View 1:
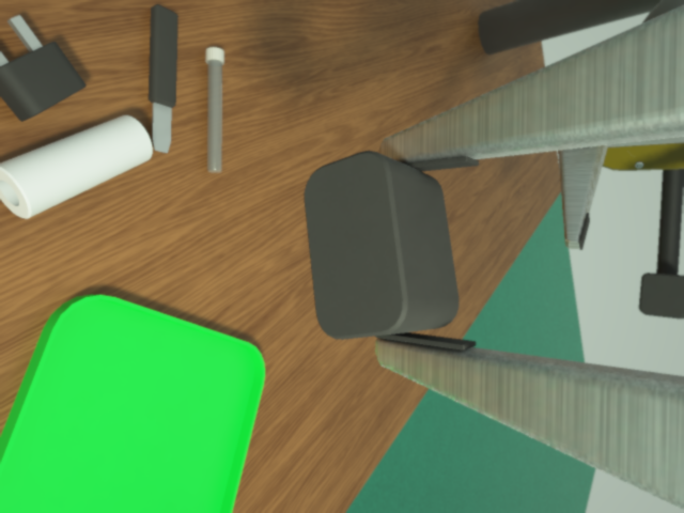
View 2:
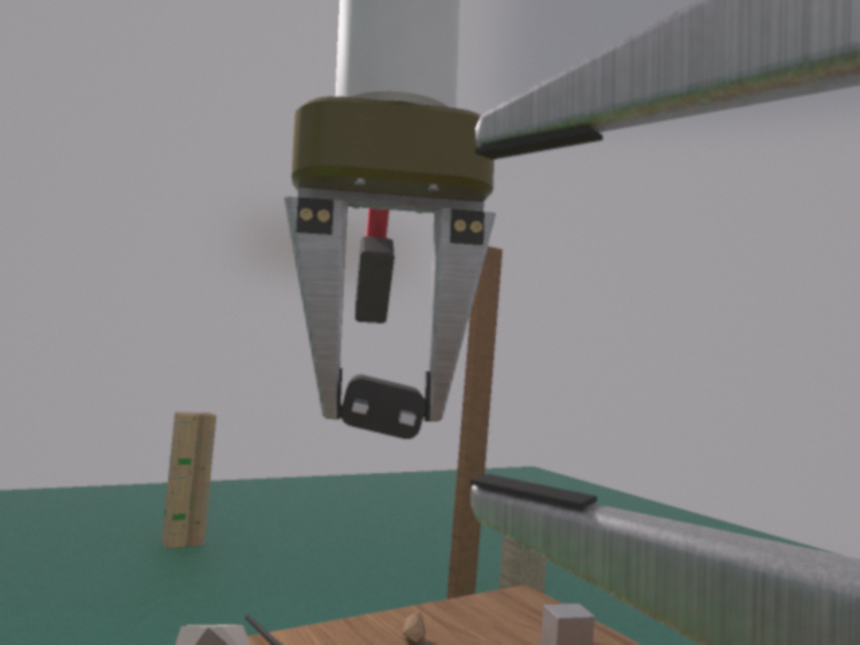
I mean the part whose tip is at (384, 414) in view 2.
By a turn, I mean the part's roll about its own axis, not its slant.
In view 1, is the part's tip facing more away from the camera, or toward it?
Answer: away
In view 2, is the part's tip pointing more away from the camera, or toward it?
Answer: toward
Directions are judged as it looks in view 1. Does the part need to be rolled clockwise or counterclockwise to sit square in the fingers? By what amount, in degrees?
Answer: clockwise, 12°
